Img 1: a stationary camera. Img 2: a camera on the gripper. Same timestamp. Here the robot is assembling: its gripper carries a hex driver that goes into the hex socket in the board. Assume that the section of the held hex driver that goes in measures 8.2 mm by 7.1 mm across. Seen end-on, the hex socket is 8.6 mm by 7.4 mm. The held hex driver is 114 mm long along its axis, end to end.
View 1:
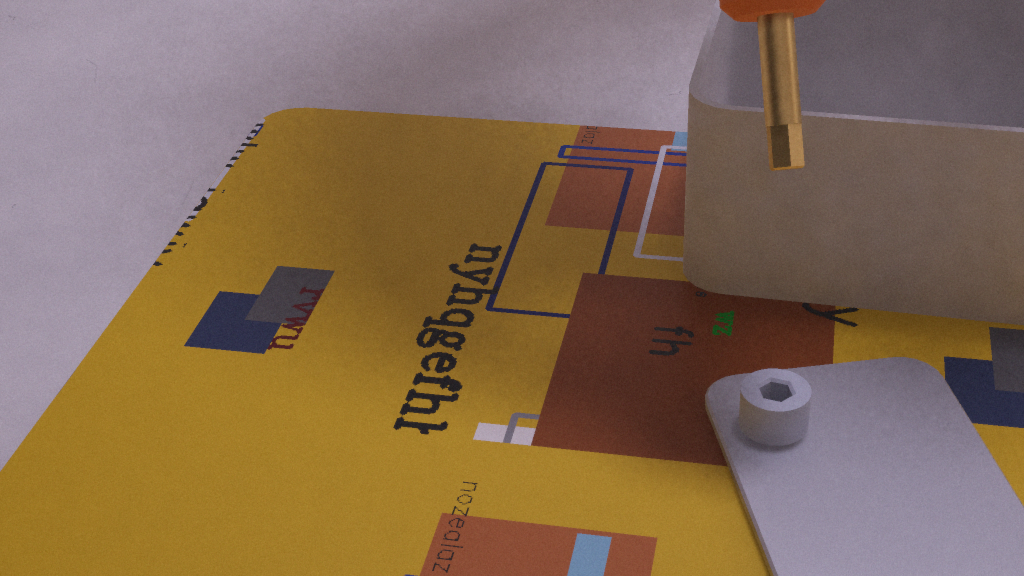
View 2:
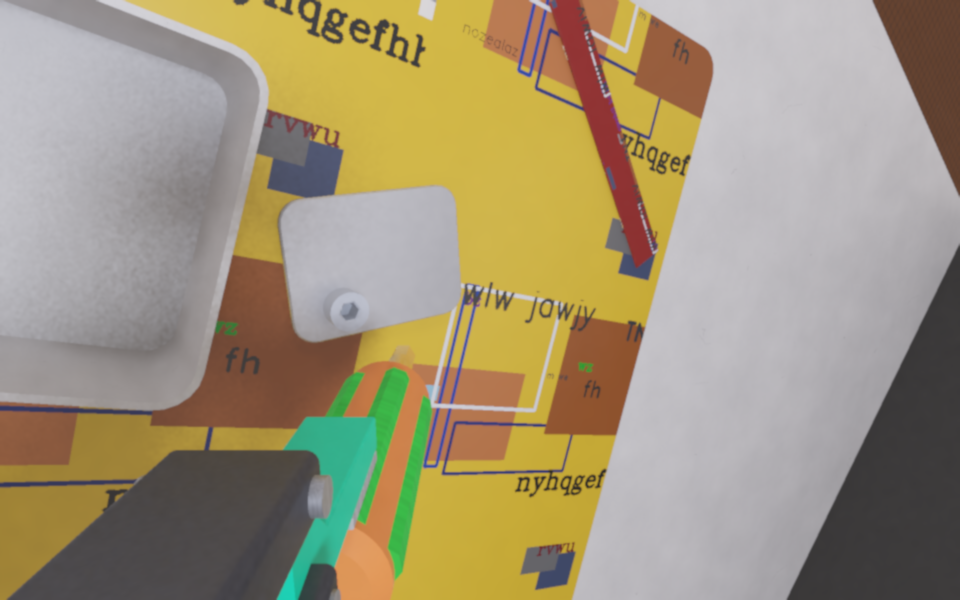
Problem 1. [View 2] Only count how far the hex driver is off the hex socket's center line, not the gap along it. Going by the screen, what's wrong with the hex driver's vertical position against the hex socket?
It's low
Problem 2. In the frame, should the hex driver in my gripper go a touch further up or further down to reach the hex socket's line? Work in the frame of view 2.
up
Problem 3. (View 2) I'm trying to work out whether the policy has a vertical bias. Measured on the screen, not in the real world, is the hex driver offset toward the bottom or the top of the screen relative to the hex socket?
Bottom
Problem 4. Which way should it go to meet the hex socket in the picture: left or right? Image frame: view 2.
Right
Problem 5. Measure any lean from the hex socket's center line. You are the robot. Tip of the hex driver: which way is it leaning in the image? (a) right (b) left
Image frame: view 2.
a
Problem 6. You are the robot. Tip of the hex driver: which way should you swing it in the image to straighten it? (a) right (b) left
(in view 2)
b
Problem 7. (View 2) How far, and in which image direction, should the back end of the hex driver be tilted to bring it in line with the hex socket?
32° to the right
